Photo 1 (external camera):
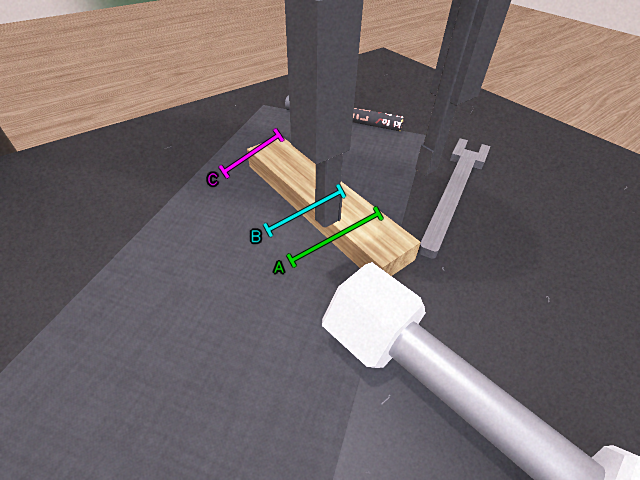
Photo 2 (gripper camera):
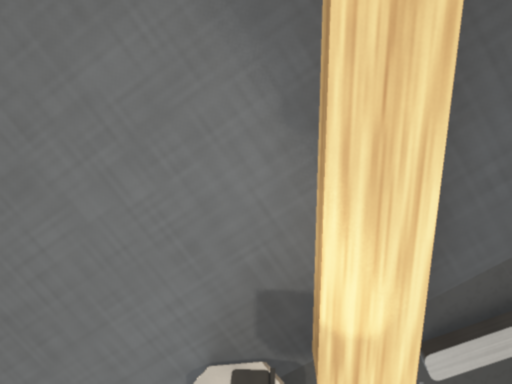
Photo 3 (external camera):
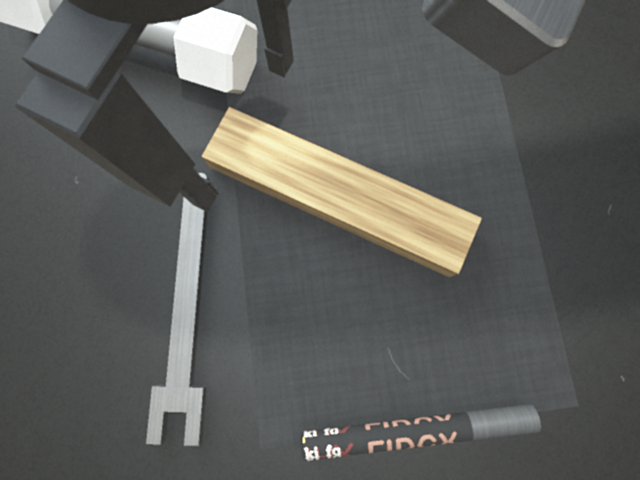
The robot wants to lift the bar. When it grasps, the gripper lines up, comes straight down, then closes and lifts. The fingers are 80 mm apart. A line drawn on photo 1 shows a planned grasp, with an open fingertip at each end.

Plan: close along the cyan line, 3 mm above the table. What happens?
It's held firmly, and lifts cleanly.

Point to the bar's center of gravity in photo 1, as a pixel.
[322, 198]
